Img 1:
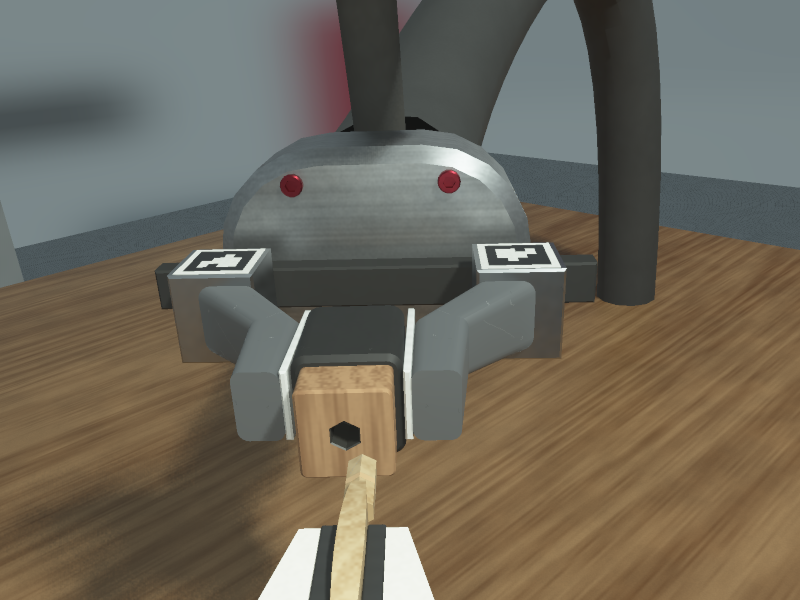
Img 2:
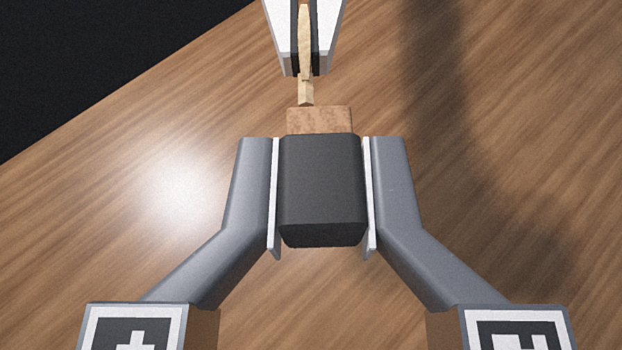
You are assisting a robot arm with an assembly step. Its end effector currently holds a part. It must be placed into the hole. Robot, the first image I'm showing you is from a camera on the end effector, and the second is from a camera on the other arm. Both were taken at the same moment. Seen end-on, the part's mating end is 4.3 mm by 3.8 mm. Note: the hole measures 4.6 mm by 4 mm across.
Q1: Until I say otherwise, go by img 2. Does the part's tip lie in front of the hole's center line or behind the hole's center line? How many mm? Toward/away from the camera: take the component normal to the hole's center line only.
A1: 1 mm behind
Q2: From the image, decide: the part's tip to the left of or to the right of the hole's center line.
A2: Left
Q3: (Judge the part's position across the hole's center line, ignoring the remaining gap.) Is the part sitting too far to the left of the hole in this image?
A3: Yes
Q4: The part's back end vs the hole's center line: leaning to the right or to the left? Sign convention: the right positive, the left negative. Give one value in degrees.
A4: 0
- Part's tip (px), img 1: x=362, y=466
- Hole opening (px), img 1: x=345, y=435
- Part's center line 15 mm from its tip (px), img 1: x=354, y=545
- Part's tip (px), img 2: x=306, y=107
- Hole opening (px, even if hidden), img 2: x=318, y=124
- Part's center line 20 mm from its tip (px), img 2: x=304, y=44
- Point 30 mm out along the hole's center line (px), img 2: x=315, y=28
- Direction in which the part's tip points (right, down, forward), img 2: [0.02, 0.92, -0.39]
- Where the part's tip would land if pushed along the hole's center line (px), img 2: x=306, y=127
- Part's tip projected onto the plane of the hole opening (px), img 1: x=365, y=442
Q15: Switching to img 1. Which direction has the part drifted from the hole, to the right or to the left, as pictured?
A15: It has drifted to the right.
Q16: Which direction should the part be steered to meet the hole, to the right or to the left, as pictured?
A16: It should be steered to the left.
